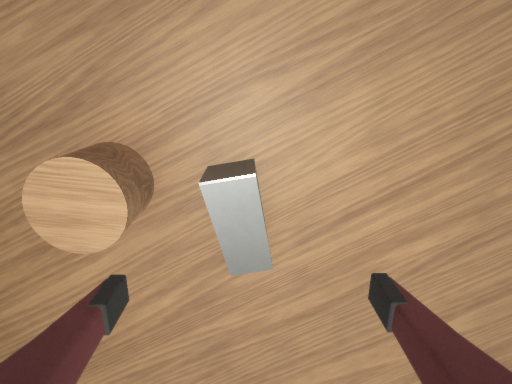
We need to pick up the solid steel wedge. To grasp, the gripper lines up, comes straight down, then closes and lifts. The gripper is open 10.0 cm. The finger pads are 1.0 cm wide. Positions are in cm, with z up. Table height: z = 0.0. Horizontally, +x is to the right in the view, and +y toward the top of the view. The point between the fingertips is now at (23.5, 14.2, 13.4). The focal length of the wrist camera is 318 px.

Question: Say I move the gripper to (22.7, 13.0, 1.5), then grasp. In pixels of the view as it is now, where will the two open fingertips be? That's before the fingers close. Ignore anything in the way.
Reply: (174, 211) and (302, 211)

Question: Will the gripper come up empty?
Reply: No.

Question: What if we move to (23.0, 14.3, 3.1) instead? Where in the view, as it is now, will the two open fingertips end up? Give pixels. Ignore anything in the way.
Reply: (173, 203) and (311, 203)

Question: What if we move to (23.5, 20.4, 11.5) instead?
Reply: (126, 130) and (368, 131)

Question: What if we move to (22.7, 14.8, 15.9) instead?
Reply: (73, 317) and (373, 314)

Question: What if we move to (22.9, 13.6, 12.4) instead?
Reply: (123, 288) and (346, 286)

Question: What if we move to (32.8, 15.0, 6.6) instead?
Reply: (319, 210) and (480, 209)

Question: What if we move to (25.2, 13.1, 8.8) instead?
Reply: (191, 257) and (368, 256)

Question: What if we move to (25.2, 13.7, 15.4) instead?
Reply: (156, 332) and (433, 329)

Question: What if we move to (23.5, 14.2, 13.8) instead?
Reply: (124, 293) and (372, 291)
